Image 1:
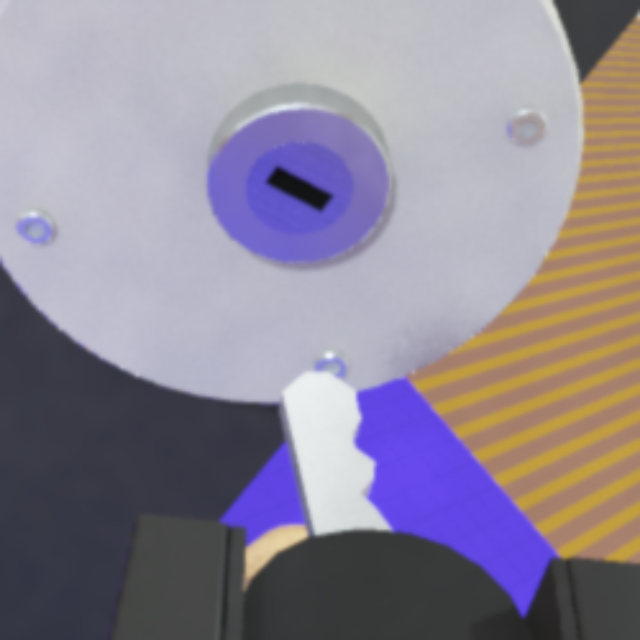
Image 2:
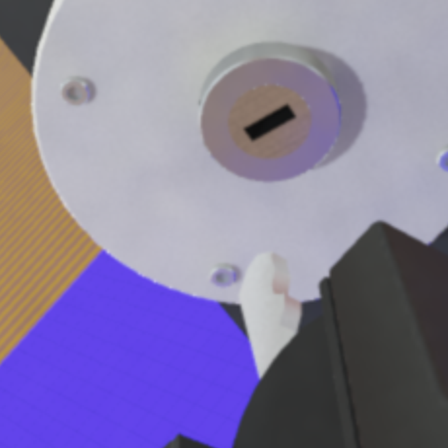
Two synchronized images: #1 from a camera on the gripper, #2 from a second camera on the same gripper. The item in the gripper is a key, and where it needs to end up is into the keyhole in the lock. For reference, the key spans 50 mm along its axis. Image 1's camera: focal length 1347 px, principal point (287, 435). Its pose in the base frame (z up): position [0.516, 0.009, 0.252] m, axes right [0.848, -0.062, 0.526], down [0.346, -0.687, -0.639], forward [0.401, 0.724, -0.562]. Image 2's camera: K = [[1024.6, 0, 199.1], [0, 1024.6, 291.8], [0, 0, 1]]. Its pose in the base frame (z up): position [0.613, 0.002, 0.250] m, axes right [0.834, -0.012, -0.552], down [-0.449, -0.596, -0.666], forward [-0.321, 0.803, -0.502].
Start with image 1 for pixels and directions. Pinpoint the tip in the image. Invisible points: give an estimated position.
(314, 381)

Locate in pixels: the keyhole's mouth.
(299, 189)

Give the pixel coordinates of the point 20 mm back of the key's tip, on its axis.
(350, 521)

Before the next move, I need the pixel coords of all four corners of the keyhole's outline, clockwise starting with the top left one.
(276, 165), (334, 195), (321, 212), (264, 182)

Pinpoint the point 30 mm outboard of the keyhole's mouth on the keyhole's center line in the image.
(308, 325)

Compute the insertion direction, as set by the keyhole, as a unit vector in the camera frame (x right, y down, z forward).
[-0.03, -0.67, 0.74]

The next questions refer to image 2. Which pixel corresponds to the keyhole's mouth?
(269, 122)

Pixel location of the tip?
(260, 265)

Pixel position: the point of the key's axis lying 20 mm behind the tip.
(285, 348)

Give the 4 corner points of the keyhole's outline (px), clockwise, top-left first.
(242, 128), (287, 103), (296, 116), (252, 141)

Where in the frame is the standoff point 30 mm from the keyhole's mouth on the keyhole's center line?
(276, 218)

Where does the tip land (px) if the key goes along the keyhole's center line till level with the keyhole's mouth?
(254, 114)

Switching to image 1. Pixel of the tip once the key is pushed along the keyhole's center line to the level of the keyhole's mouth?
(301, 168)

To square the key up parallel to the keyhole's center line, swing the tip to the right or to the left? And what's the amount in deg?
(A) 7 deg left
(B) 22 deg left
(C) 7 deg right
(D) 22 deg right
C

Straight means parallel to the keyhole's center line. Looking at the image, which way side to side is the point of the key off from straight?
Left

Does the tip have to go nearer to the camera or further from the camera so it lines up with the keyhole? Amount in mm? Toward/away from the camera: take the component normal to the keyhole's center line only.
3.1 mm further

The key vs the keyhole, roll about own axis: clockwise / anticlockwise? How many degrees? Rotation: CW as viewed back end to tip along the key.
24 deg anticlockwise

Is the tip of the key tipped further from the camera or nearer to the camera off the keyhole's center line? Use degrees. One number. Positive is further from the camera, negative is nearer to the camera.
-5

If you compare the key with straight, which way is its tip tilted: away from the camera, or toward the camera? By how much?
Toward the camera, 5 degrees

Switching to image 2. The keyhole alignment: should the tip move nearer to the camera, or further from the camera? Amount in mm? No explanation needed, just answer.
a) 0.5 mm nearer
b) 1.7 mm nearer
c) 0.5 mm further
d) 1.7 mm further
d

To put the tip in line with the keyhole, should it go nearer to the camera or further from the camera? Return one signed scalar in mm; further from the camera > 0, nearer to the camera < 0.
+1.7

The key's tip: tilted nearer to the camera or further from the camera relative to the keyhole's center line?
Further

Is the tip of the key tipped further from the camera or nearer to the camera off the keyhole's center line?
Further
